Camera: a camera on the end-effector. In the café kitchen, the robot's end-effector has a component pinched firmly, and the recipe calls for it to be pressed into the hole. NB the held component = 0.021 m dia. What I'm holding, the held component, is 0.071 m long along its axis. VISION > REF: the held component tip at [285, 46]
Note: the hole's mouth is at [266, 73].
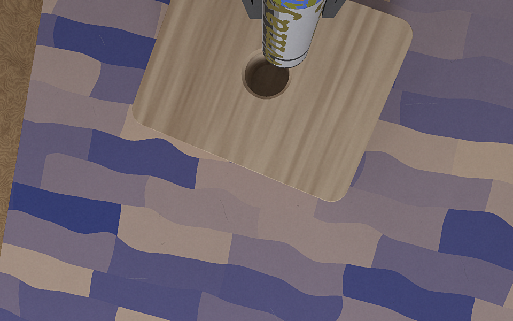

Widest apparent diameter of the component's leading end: 47 px
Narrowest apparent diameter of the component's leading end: 45 px
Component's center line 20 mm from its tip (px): [288, 24]
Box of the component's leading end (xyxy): [261, 23, 308, 68]
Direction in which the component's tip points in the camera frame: [0.02, 0.09, 1.00]
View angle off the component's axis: 24°
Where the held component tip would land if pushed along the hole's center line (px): [286, 60]

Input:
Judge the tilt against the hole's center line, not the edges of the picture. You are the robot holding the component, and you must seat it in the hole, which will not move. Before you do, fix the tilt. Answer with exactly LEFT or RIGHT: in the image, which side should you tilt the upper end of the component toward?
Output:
LEFT

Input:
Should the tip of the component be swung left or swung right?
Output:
It should be swung right.

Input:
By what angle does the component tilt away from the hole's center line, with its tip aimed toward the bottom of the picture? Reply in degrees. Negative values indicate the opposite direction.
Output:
7

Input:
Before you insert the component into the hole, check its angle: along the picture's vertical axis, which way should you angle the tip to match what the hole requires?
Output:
Up

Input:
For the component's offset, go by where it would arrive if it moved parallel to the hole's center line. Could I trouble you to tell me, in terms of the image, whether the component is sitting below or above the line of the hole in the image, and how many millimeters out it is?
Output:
Above, 6.7 mm

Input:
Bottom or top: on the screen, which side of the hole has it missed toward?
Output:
top

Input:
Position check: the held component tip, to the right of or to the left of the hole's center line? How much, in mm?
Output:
10.2 mm right
